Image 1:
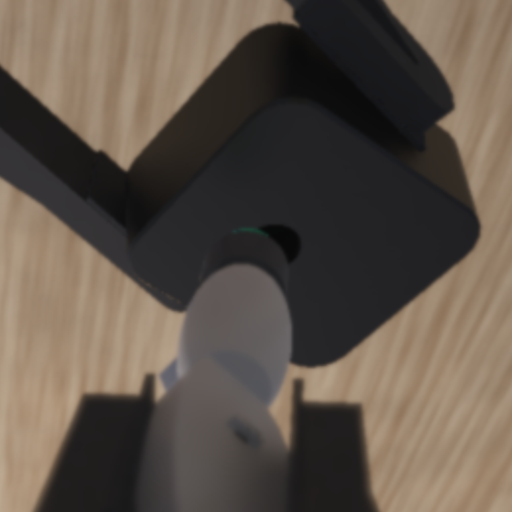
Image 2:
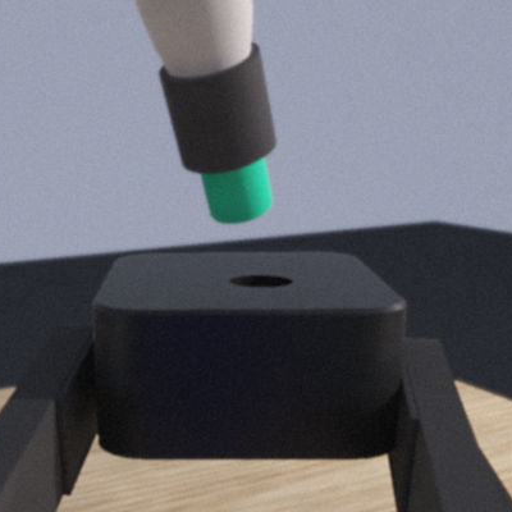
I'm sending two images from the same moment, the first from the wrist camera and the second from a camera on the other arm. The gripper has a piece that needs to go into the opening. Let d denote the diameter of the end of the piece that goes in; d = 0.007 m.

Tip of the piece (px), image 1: (247, 254)
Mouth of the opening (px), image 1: (272, 247)
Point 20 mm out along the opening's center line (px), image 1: (286, 353)
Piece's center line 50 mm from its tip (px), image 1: (223, 424)
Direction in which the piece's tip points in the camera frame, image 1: [0.14, -0.46, 0.87]
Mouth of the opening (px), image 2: (260, 281)
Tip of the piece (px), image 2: (241, 208)
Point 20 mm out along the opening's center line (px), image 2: (264, 110)
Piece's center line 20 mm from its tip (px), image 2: (200, 25)
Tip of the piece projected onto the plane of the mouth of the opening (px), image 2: (240, 294)
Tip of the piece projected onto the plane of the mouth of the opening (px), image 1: (242, 205)
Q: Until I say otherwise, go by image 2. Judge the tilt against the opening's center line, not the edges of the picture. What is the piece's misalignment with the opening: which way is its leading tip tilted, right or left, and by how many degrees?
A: Right, 11.6 degrees
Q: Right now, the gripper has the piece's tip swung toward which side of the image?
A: Right
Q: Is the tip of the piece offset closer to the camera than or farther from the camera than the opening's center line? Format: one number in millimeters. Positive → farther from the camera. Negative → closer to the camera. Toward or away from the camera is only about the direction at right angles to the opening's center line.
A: -7.9
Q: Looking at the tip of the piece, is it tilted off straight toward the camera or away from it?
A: Away
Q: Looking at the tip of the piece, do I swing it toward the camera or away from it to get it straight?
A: Toward
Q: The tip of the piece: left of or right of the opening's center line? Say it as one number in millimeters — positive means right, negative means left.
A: -2.4
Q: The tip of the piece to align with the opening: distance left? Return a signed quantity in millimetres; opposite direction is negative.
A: -2.4
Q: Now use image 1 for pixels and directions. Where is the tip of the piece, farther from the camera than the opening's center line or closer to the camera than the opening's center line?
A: Closer
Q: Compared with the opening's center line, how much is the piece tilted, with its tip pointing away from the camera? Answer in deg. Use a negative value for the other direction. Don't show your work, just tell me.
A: +23.7
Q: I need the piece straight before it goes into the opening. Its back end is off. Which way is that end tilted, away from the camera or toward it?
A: Toward the camera.
